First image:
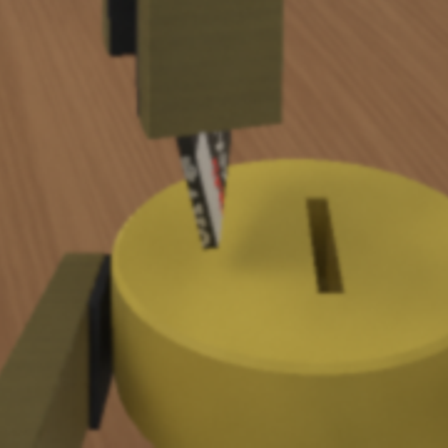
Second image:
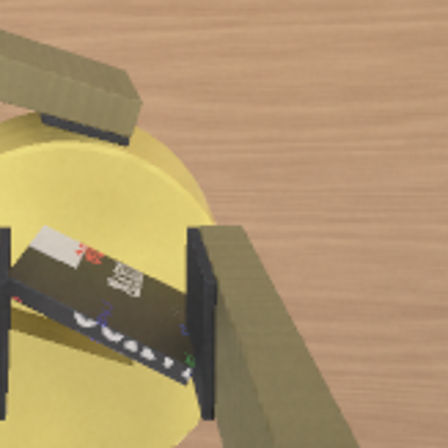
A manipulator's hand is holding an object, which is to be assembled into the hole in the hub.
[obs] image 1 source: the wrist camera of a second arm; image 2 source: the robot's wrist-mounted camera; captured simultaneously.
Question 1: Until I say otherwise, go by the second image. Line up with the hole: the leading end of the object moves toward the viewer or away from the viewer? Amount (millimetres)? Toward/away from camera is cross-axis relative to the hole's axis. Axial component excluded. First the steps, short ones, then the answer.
The second image: leading end at [115, 267], hole at [58, 332]
The first image: leading end at [219, 188], hole at [323, 241]
Let g be the gap along the axis, d the offset away from the second image's camera, and s the offset to the right in the second image
s ≈ 9.4 mm
In the second image it looks -8.2 mm out along the axis: 0.49 g + 0.87 d - 0.05 s = -8.2
In the first image it looks 6.3 mm out along the axis: 0.88 g + 0.22 d + 0.43 s = 6.3
Solving: g = 5.6 mm, d = -12.0 mm
=> 12.0 mm away

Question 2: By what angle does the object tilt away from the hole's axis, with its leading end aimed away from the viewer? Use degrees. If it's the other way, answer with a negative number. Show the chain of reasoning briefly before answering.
Leading end at [115, 267]
30 mm back along its center line: [95, 325]
If it were straight, that would be at [133, 391]
The difference has a component of 63.7 px toward the viewer
At about 8.39 px/mm, that's 63.7 / 8.39 = 7.6 mm
Its tail end leans asin(7.6 / 30) = 15° that way, so its leading end points away from the viewer
=> +15

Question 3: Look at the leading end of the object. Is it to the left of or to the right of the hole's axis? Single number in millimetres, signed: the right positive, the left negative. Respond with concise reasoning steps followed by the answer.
Leading end at [115, 267], hole at [58, 332]
Gap along the axis ≈ 5.7 mm
Pushed straight in, it lands at [112, 249]
Its miss has a component of 60.8 px to the right
Scale that way ≈ 6.49 px/mm
Offset = 60.8 / 6.49 = 9.4 mm
=> +9.4

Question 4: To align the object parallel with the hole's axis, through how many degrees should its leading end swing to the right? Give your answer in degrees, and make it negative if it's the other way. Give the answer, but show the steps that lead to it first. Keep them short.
Leading end at [115, 267]
30 mm back along its center line: [95, 325]
If it were straight, that would be at [133, 391]
The difference has a component of 32.4 px to the left
At about 8.43 px/mm, that's 32.4 / 8.43 = 3.8 mm
Its tail end leans asin(3.8 / 30) = 7° that way, so its leading end points to the right
=> -7

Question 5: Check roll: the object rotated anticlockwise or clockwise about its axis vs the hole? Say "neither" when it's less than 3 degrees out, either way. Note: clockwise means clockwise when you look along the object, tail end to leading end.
clockwise

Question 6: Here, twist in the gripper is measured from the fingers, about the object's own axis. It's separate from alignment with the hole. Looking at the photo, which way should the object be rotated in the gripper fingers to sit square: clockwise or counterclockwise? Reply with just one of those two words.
counterclockwise

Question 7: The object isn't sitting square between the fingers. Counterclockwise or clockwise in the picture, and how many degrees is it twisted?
Clockwise, 22°

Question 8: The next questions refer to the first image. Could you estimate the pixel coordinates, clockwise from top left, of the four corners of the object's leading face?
[219, 137], [232, 136], [219, 249], [203, 251]

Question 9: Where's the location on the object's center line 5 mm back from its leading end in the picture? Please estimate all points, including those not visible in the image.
[212, 159]

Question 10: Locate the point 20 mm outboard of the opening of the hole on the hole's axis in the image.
[324, 102]

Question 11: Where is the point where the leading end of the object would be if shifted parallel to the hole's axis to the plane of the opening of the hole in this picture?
[219, 226]
